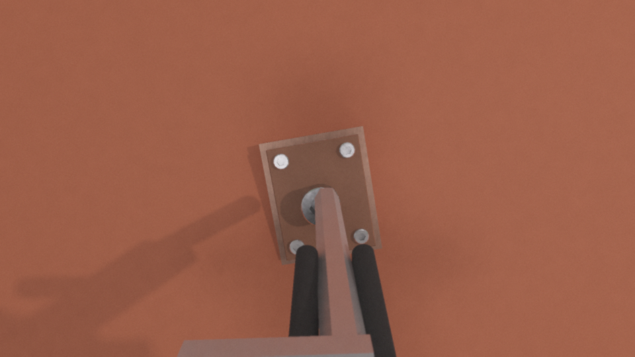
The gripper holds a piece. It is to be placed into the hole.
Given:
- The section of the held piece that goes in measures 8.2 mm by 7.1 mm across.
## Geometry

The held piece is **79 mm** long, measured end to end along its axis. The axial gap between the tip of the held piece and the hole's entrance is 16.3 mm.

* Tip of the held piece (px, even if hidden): (326, 197)
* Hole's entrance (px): (321, 207)
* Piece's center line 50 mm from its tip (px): (335, 278)
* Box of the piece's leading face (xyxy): [316, 188, 336, 205]
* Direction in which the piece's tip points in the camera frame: [-0.02, -0.31, 0.95]
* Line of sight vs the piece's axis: 21.0 degrees
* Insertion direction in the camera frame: [0.00, -0.13, 0.99]
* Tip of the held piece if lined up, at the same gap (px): (321, 216)
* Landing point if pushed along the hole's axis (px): (325, 189)
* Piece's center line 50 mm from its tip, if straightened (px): (332, 237)
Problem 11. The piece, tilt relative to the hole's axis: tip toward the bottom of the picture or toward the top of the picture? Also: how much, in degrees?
Up, 10.9 degrees
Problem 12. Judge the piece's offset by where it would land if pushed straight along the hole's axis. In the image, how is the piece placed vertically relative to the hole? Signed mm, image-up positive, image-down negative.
+6.8 mm
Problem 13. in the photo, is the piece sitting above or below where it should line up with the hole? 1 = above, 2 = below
1
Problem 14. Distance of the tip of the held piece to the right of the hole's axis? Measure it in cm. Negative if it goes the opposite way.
+0.17
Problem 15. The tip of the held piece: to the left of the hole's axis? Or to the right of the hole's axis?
Right
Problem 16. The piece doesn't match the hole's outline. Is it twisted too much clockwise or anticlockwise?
clockwise
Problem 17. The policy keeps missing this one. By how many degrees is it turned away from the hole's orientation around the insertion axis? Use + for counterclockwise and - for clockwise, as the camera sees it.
-8.5°
